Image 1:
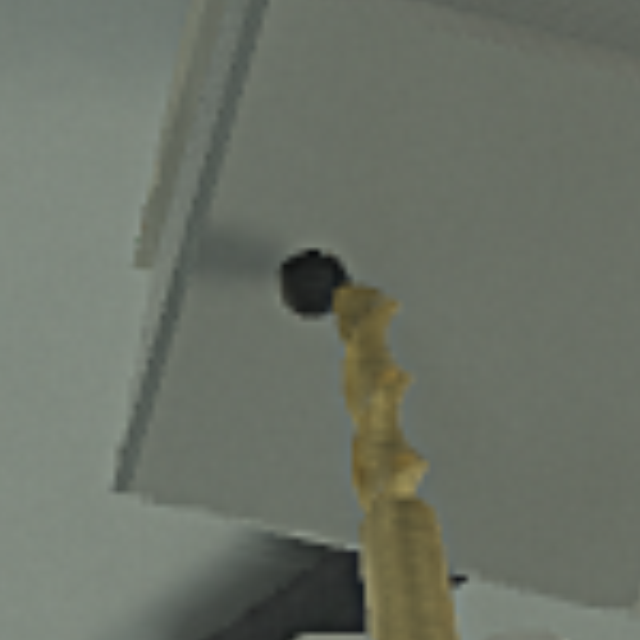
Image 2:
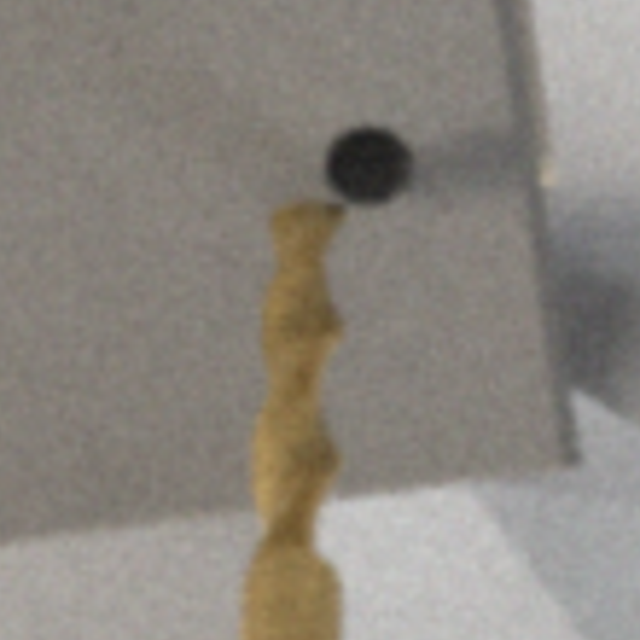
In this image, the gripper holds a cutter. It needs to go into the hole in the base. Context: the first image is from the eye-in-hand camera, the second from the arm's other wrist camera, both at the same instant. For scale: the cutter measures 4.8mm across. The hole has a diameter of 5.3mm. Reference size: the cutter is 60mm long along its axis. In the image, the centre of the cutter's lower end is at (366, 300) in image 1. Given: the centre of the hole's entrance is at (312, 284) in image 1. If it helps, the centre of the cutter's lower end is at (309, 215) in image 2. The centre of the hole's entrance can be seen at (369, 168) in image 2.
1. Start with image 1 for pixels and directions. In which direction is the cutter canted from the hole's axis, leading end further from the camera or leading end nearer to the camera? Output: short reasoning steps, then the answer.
Leading end at (366, 300)
30 mm back along its center line: (395, 504)
If it were straight, that would be at (368, 529)
The difference has a component of 24.3 px nearer to the camera
At about 15.26 px/mm, that's 24.3 / 15.26 = 1.6 mm
Its rear end leans asin(1.6 / 30) = 3° that way, so its leading end points further from the camera
Answer: further
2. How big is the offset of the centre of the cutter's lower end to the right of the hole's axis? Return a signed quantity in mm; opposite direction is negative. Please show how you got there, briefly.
Leading end at (366, 300), hole at (312, 284)
Gap along the axis ≈ 2.8 mm
Pushed straight in, it lands at (365, 283)
Its miss has a component of 53.4 px to the right
Scale that way ≈ 13.63 px/mm
Offset = 53.4 / 13.63 = 3.9 mm
Answer: 3.9
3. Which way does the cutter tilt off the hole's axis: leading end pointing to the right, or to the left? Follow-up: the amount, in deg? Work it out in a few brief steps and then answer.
Leading end at (366, 300)
30 mm back along its center line: (395, 504)
If it were straight, that would be at (368, 529)
The difference has a component of 26.3 px to the right
At about 16.75 px/mm, that's 26.3 / 16.75 = 1.6 mm
Its rear end leans asin(1.6 / 30) = 3° that way, so its leading end points to the left
Answer: left, 3°
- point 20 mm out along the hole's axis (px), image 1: (307, 422)
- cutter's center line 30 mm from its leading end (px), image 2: (294, 542)
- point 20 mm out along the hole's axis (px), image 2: (377, 340)
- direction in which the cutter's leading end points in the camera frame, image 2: [0.03, -0.32, 0.95]
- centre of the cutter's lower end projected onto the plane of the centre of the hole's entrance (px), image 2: (309, 193)
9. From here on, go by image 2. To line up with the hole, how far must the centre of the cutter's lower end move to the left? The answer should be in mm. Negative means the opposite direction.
-3.6
